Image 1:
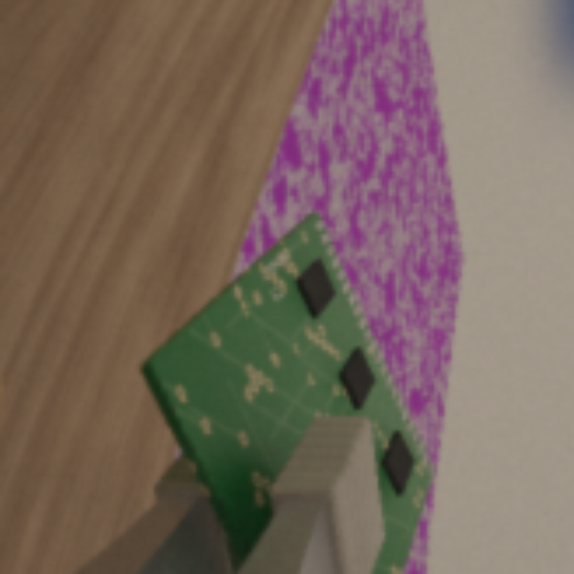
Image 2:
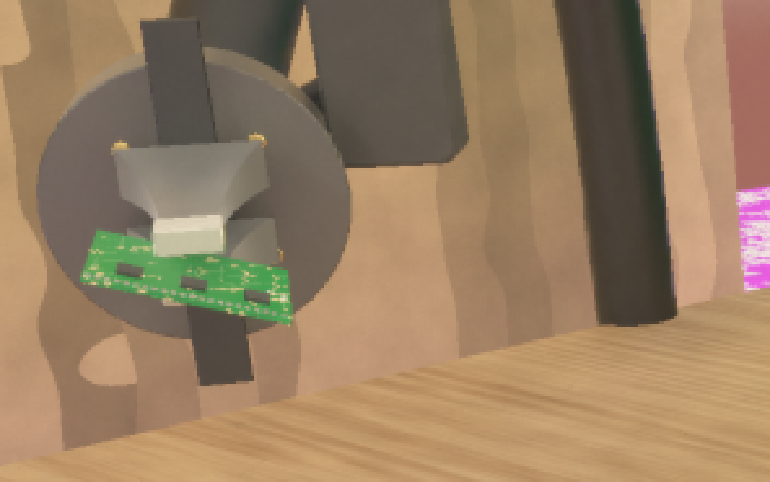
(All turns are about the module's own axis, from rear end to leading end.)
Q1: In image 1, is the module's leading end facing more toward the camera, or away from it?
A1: Away

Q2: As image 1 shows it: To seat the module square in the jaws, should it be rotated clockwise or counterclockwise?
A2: Clockwise

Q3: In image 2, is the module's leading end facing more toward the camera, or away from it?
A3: Toward
